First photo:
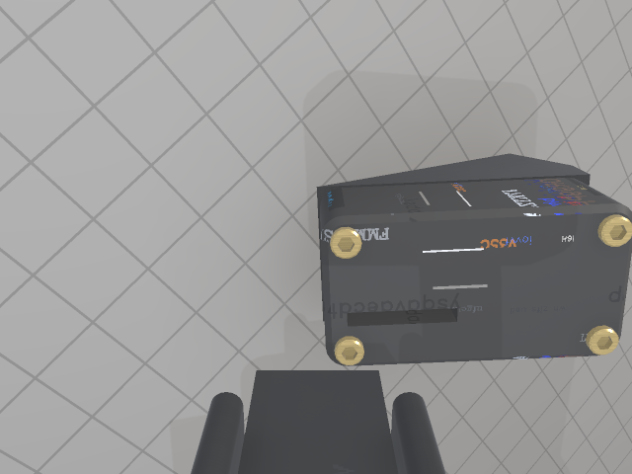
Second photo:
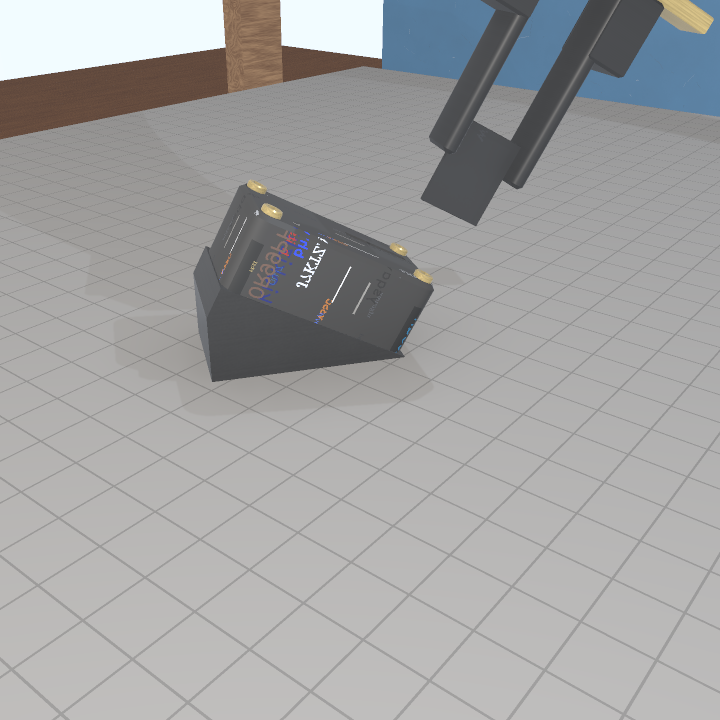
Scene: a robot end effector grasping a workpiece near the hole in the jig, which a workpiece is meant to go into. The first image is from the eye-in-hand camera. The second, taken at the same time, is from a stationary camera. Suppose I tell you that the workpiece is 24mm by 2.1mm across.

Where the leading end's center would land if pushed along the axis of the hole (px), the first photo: (317, 323)

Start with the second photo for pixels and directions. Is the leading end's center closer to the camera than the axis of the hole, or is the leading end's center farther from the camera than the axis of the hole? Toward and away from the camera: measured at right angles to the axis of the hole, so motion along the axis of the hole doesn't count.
Farther
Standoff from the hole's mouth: 21.7 mm
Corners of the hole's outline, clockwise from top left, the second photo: (344, 231), (403, 257), (406, 260), (346, 234)
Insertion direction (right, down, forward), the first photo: [0.00, -0.32, 0.95]
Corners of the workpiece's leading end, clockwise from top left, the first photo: (256, 369), (378, 369), (378, 379), (256, 379)

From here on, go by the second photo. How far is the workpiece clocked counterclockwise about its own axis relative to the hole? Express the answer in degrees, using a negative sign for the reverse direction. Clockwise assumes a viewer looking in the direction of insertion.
-3
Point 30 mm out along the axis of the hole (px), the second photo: (415, 170)
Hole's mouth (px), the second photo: (375, 246)
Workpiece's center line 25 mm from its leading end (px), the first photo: (317, 460)
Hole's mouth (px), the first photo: (402, 317)
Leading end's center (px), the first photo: (317, 374)
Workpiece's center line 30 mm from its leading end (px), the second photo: (490, 136)
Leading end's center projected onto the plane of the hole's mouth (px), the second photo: (419, 264)
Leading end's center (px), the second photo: (448, 212)
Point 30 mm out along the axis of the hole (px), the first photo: (425, 391)

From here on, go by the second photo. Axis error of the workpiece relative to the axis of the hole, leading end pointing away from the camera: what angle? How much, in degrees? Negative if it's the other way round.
0

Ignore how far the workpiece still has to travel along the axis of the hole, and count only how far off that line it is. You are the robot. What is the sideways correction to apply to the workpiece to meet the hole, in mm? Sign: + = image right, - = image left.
-17.2 mm

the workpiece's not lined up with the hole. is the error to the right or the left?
to the right
